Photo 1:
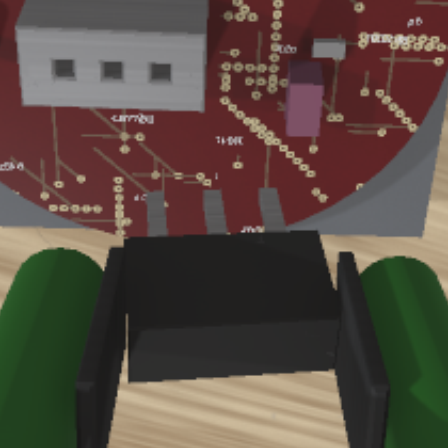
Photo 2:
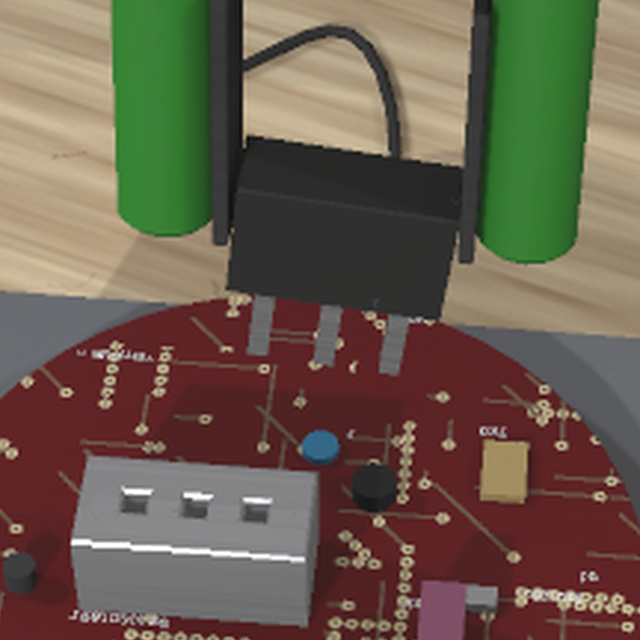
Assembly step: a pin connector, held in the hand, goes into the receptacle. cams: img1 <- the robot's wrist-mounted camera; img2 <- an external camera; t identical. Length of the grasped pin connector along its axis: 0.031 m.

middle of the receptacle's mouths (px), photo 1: (112, 71)
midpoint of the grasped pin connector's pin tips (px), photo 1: (211, 196)
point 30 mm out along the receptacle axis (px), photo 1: (91, 172)
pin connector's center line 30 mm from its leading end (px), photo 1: (234, 343)
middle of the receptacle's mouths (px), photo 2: (195, 506)
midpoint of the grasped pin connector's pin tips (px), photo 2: (323, 356)
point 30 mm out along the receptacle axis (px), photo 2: (185, 357)
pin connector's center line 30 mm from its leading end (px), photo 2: (351, 185)
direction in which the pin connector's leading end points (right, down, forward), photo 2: [-0.15, 0.61, 0.78]
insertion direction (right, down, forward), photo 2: [-0.04, 0.62, 0.78]
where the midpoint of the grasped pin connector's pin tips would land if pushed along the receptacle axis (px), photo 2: (324, 522)
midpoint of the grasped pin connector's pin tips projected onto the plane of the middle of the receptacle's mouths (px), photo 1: (215, 81)

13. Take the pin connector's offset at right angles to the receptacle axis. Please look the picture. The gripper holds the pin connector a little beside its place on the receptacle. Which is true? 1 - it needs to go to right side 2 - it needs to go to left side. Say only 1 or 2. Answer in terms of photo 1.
2

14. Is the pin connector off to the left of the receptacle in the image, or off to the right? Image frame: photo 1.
It's off to the right.

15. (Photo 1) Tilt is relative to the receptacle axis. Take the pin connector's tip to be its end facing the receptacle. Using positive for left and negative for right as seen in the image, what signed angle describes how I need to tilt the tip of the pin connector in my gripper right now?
-6.1°

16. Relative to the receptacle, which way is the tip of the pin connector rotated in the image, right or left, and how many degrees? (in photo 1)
Left, 6.1 degrees
